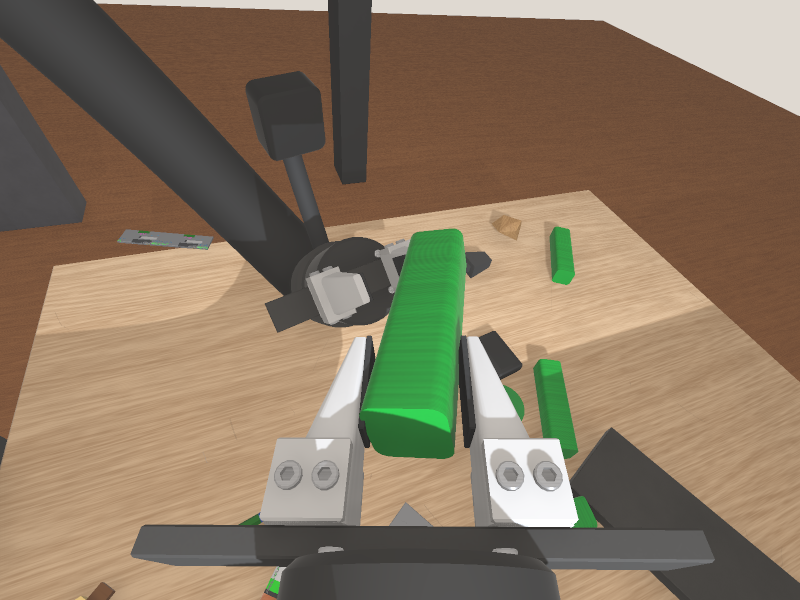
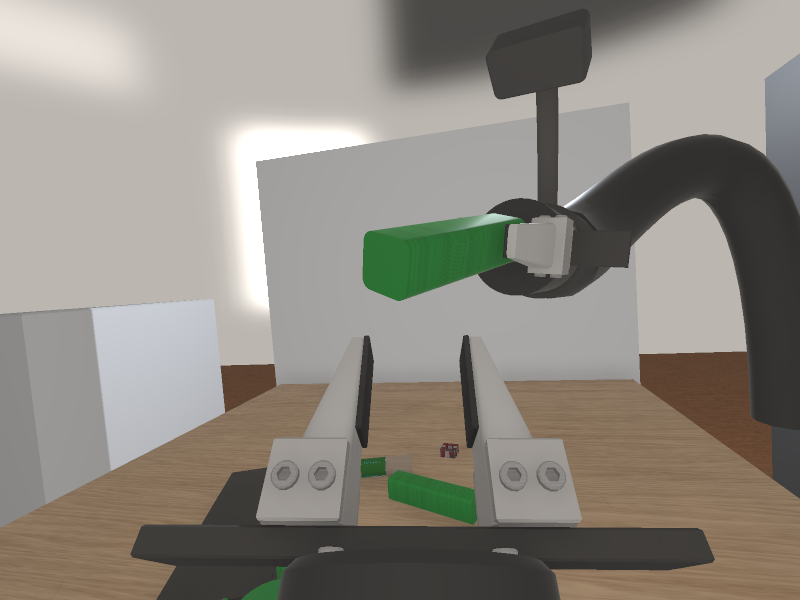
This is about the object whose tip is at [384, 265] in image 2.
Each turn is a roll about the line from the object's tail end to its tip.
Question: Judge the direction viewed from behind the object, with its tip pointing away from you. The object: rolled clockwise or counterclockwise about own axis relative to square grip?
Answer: Counterclockwise
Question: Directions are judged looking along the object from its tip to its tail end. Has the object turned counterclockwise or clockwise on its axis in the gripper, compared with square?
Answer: Clockwise
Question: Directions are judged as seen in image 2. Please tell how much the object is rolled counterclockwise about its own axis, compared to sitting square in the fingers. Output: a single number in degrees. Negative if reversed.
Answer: -10.1
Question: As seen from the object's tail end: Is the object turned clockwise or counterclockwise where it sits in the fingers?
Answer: Counterclockwise
